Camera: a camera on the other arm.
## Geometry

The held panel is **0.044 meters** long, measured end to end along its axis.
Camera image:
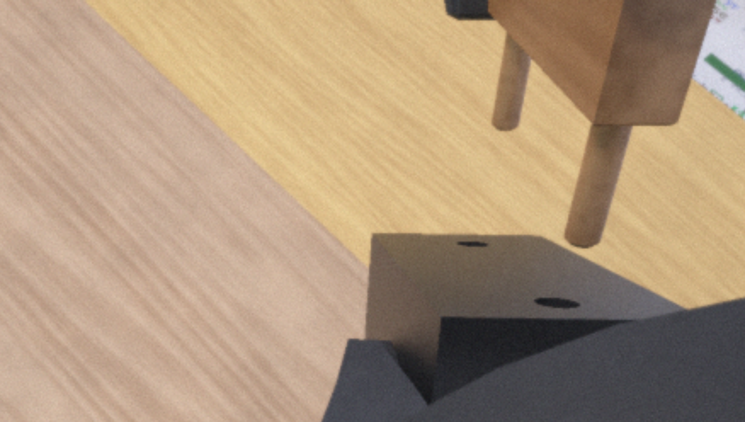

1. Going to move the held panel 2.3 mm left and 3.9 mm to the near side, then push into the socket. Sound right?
Not yet. Swing the held panel's rear end 4 deg left and 17 deg to the far side, pivoting on its leading end. Then make that move, and guide it straight in.
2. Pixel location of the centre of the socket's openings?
(507, 268)
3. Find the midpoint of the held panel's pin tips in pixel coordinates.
(537, 177)
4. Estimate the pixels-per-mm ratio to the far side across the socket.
1.4
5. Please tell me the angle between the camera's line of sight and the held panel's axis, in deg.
68
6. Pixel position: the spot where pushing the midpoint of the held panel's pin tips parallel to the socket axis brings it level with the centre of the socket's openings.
(524, 264)
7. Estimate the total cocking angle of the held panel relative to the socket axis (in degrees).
17
